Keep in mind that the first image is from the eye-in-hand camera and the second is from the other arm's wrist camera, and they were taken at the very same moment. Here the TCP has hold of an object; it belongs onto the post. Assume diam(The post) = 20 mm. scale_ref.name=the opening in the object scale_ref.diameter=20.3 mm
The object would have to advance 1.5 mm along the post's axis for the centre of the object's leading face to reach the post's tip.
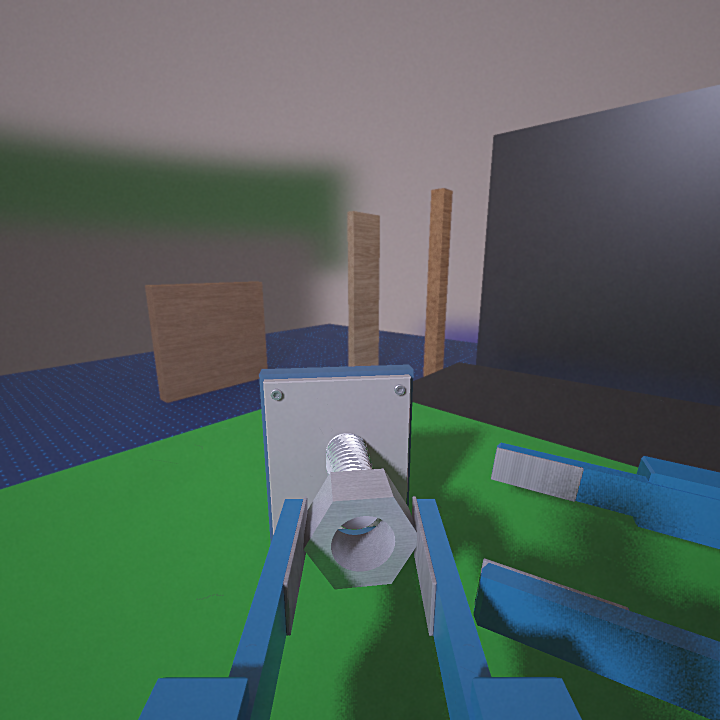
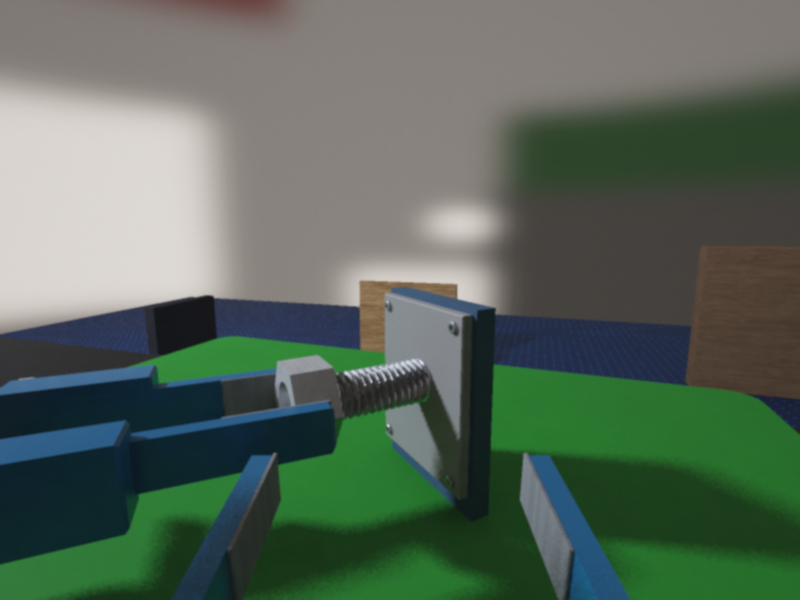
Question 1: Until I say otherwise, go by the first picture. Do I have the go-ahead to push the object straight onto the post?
Yes. It's lined up and straight, so slide it straight on.

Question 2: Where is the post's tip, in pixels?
(356, 507)

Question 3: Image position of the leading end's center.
(357, 510)

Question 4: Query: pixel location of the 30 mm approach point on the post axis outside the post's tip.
(368, 573)

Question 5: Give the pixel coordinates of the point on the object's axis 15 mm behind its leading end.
(362, 539)

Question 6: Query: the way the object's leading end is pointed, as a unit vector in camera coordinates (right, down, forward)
[-0.12, -0.24, 0.96]

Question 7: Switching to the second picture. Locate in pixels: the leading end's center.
(327, 398)

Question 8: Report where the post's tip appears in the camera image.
(330, 398)

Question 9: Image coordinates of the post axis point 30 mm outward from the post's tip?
(254, 413)

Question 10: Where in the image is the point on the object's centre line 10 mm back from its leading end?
(303, 403)

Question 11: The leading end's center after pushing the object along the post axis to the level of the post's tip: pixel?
(330, 398)

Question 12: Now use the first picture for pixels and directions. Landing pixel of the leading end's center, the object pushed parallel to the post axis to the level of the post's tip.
(356, 507)

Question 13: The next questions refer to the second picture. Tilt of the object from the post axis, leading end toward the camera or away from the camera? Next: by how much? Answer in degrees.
0°
